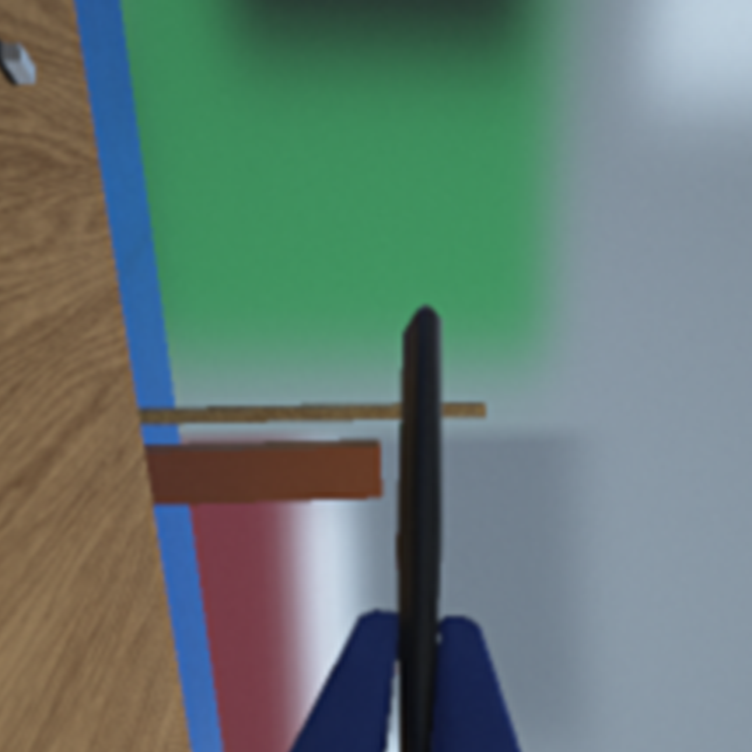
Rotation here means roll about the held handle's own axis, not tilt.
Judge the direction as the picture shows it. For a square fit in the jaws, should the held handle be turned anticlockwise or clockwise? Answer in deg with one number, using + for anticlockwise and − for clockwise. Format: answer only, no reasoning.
+29
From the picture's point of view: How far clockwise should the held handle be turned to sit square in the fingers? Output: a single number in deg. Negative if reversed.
-29
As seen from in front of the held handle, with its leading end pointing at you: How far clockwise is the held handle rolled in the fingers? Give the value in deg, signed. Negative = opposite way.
-29
